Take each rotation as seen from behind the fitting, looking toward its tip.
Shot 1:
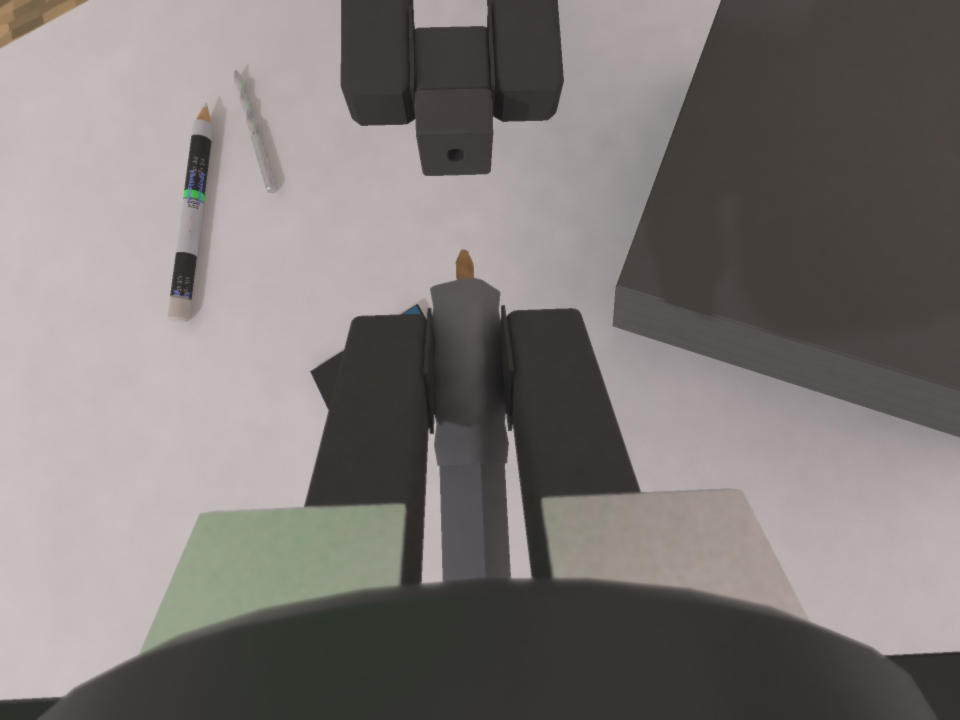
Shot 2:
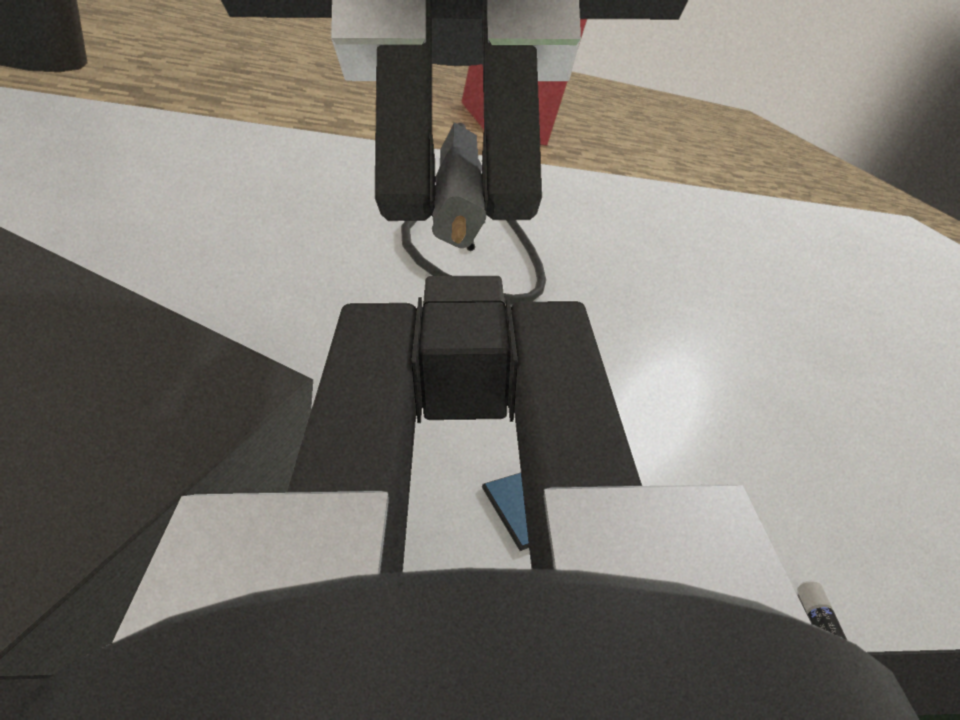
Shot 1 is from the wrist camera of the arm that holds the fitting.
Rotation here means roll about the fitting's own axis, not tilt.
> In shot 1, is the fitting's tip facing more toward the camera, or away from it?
Away

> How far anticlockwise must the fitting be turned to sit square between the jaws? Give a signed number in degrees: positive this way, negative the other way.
-29

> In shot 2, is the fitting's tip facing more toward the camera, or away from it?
Toward
